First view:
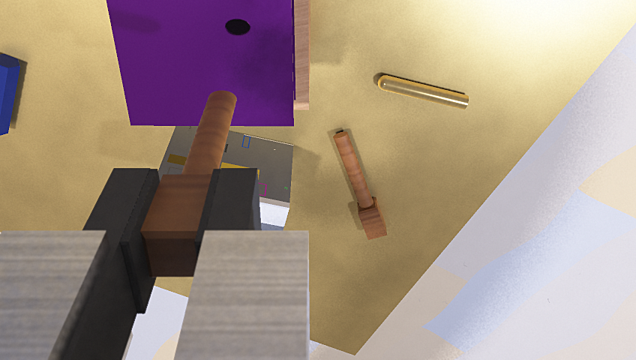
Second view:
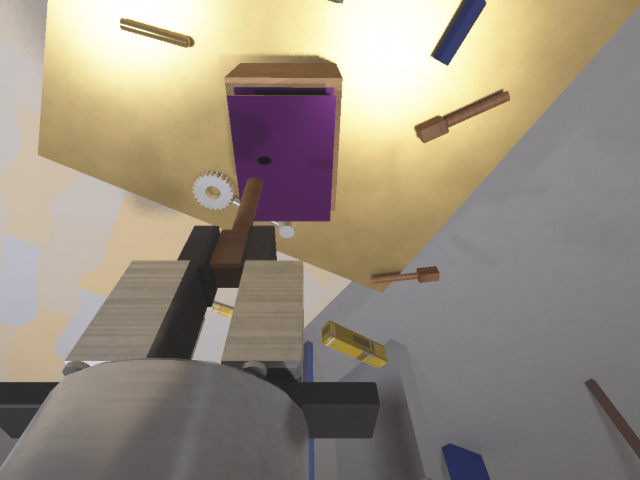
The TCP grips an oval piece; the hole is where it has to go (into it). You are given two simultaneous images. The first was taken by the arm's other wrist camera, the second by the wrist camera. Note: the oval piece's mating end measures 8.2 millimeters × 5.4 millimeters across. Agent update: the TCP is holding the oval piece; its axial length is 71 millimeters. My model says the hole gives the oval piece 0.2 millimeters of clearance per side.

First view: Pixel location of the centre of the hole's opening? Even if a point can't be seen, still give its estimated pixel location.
(237, 27)
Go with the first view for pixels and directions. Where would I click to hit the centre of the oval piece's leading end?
(222, 98)
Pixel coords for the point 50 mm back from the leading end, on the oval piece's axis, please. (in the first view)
(192, 197)
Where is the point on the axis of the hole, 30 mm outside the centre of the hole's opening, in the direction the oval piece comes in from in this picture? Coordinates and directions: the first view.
(226, 63)
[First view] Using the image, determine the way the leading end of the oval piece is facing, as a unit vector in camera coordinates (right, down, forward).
[0.00, -0.54, 0.84]
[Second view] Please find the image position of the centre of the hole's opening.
(264, 160)
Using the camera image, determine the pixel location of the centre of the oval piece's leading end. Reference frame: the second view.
(255, 182)
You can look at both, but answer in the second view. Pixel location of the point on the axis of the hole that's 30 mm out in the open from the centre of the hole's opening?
(258, 182)
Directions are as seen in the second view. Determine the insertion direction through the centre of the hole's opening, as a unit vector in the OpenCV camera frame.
[0.00, -0.57, 0.82]
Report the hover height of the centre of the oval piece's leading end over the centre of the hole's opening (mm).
42 mm
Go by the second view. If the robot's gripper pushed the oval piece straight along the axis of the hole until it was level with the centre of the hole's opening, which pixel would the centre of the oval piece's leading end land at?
(263, 151)
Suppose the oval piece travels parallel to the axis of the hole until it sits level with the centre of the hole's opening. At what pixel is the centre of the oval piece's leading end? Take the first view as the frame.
(238, 43)
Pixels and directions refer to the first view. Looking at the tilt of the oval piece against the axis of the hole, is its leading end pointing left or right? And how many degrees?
right, 0.5°
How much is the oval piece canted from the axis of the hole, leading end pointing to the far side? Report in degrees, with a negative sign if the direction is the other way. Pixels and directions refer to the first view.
1.5
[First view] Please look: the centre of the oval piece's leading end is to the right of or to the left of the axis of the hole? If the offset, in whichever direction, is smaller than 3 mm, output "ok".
ok
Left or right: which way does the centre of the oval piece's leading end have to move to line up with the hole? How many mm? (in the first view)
left, 2 mm
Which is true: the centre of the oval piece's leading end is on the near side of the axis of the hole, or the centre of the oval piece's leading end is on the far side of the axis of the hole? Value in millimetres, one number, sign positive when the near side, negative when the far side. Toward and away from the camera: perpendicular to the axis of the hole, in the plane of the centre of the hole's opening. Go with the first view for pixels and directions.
-6
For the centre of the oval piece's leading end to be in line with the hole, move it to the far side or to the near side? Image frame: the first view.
near side
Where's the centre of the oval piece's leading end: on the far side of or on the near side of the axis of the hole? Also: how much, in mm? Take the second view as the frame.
near side, 6 mm
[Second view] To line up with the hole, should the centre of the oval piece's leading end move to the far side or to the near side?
far side
